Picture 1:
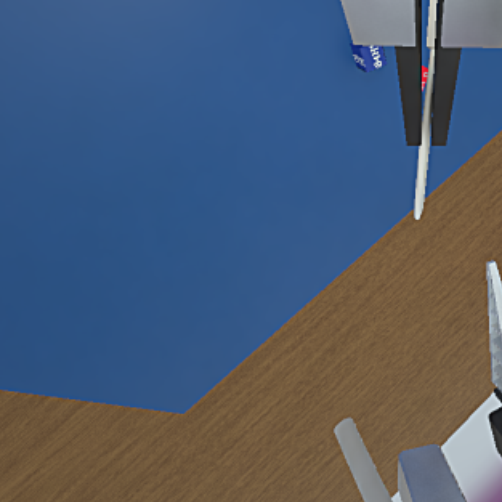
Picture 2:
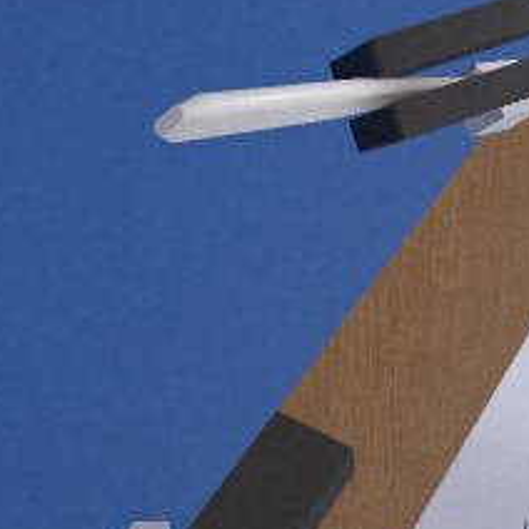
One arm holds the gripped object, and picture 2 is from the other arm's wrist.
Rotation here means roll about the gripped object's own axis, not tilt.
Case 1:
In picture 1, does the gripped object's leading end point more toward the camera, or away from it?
away

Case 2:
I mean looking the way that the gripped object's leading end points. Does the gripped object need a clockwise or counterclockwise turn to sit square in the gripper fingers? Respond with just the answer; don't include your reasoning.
counterclockwise

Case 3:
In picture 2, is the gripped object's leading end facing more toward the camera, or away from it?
toward

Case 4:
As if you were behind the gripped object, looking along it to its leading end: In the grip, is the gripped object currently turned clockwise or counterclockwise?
clockwise
